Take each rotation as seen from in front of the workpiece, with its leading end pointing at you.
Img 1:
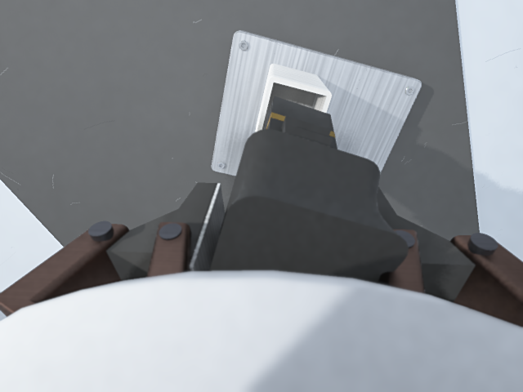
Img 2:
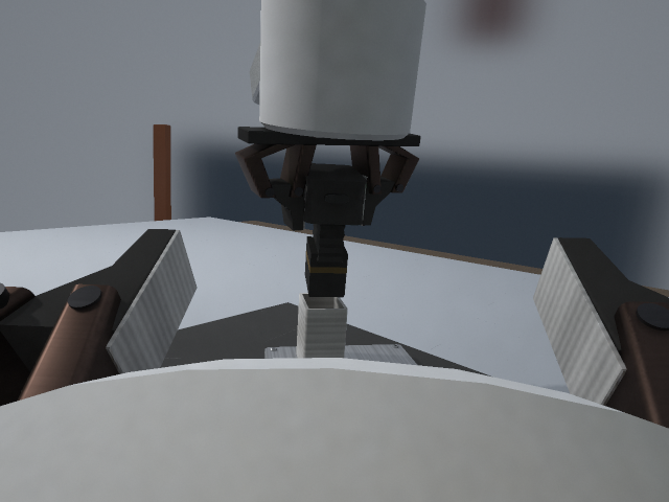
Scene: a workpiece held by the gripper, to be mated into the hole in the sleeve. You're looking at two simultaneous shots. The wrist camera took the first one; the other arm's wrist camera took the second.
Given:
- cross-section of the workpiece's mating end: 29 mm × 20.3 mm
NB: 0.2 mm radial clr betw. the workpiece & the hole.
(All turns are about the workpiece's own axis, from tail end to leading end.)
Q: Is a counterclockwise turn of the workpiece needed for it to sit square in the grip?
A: no
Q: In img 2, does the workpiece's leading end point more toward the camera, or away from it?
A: away
